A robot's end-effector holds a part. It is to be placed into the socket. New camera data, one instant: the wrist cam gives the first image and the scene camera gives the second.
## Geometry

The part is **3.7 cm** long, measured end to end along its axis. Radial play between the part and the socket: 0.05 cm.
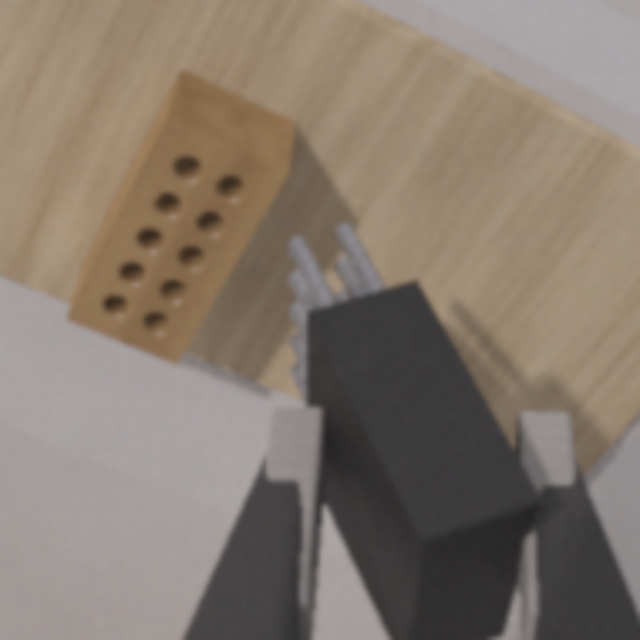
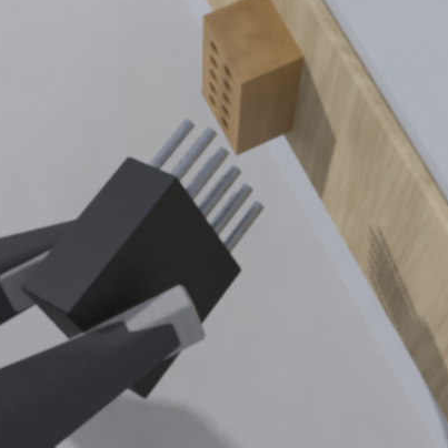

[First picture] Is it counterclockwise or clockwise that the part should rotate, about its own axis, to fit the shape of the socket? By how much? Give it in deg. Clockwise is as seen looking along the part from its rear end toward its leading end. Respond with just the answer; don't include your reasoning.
29° clockwise

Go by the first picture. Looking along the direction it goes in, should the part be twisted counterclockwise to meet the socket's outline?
No.

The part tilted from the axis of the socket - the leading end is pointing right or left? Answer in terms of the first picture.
Left

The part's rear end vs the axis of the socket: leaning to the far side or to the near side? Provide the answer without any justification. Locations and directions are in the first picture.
Far side

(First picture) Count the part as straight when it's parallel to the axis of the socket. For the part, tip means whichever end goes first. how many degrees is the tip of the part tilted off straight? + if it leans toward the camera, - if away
+10°

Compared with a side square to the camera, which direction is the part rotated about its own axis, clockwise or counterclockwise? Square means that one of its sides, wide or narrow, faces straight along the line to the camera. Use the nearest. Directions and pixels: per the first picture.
Clockwise

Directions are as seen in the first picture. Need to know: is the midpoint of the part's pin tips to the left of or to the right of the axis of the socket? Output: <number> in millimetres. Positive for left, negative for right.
-16.7

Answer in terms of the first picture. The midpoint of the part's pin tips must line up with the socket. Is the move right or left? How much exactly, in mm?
16.7 mm left
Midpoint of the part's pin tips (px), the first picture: [319, 302]
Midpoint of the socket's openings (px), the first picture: [171, 249]
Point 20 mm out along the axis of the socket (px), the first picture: [144, 362]
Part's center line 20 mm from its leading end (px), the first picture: [393, 448]
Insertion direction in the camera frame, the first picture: [-0.03, -0.67, 0.74]
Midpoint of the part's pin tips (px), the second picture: [225, 164]
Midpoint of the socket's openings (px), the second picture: [220, 89]
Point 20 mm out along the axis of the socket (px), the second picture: [116, 134]
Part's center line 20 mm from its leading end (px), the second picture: [152, 258]
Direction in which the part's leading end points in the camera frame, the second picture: [0.57, -0.74, 0.36]
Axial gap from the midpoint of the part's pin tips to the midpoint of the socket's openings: 6.9 mm
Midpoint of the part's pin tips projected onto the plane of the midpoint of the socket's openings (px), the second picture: [262, 147]
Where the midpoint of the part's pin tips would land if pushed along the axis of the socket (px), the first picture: [322, 265]

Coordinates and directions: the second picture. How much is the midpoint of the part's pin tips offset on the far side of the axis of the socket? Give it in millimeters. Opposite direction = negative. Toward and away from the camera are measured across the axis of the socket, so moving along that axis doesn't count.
-11.5

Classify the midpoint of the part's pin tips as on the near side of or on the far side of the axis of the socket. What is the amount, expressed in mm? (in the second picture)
11.5 mm to the near side
